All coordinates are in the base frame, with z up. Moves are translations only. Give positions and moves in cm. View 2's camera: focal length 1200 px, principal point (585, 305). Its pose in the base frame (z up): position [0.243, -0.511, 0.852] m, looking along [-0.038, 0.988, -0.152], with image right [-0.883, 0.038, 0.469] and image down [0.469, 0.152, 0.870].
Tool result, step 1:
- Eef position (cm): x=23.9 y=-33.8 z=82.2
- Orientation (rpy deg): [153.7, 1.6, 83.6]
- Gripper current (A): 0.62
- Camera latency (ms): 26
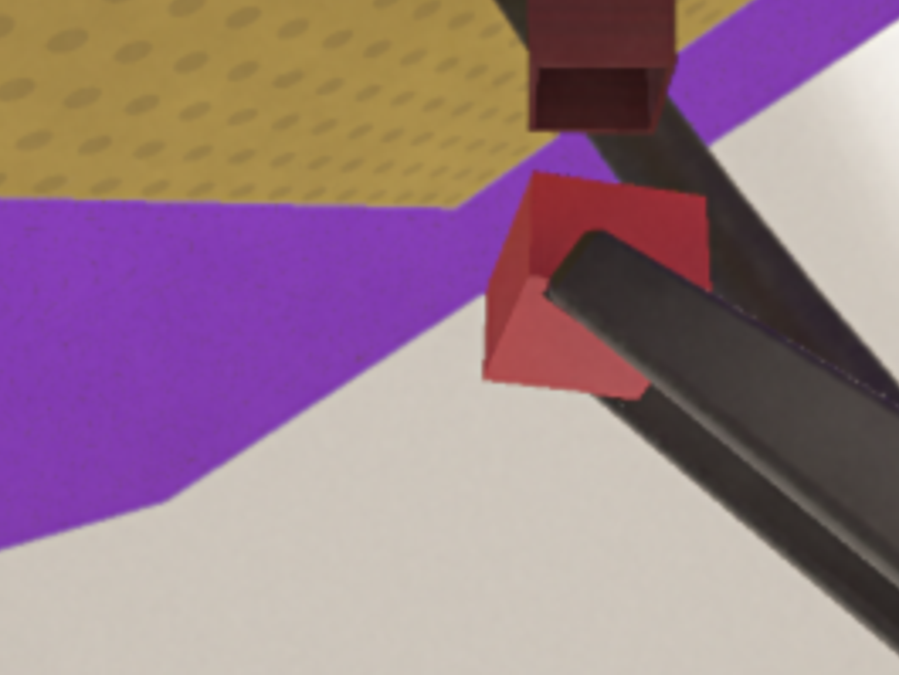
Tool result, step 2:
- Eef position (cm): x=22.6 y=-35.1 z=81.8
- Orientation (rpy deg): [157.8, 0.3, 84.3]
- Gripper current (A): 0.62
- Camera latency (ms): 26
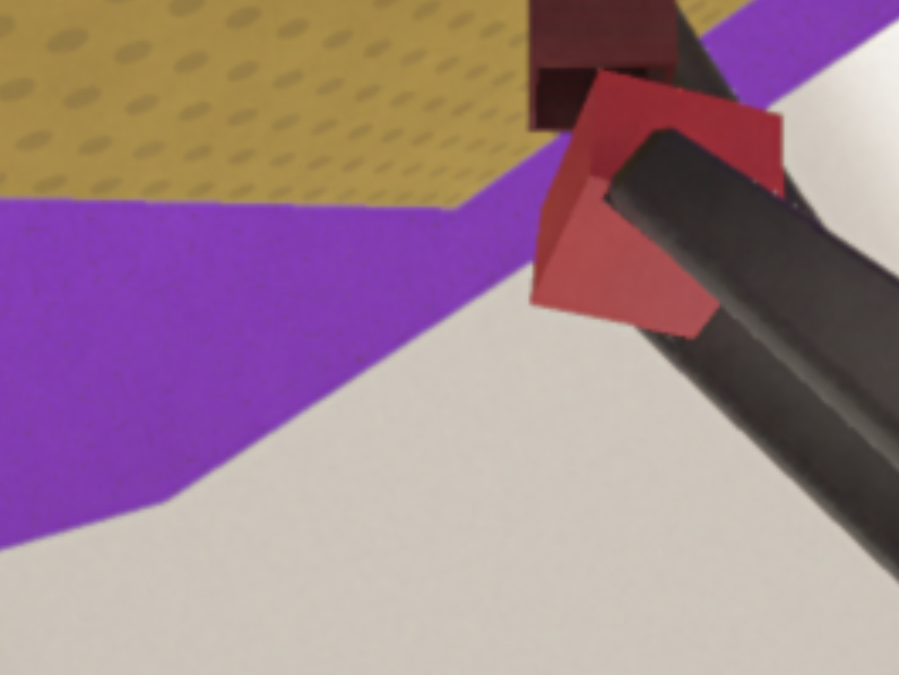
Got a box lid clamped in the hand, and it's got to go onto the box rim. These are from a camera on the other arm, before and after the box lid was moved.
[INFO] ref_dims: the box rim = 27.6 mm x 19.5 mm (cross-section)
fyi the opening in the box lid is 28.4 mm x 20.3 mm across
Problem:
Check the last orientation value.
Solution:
[157.8, 0.3, 84.3]
